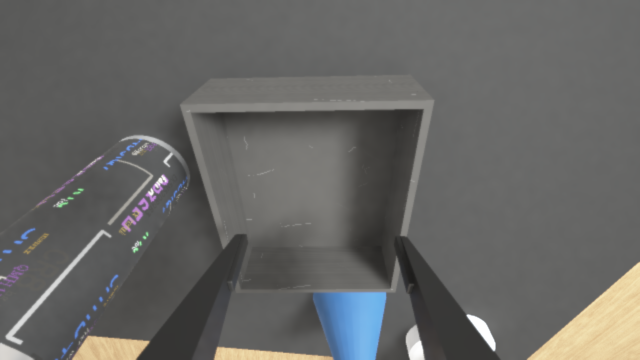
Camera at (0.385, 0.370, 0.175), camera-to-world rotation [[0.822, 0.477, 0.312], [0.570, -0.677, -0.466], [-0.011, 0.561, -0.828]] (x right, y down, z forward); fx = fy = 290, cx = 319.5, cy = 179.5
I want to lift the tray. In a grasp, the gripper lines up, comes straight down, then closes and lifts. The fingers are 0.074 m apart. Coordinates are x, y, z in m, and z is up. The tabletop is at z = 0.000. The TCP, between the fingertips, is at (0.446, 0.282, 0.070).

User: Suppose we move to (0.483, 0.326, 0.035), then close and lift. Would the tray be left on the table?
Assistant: No

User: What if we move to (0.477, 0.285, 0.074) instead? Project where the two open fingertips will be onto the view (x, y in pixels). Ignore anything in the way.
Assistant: (302, 265) and (444, 267)

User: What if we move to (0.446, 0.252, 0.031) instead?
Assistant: (239, 221) and (351, 223)

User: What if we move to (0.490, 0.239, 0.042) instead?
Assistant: (285, 271) and (391, 272)

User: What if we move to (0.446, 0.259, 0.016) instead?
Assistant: (249, 200) and (356, 201)

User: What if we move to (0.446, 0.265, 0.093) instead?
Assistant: (220, 295) and (379, 297)

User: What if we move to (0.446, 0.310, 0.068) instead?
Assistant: (275, 200) and (434, 202)

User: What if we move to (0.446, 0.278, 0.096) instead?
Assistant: (231, 285) and (400, 287)

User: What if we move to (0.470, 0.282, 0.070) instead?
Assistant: (289, 257) and (429, 259)
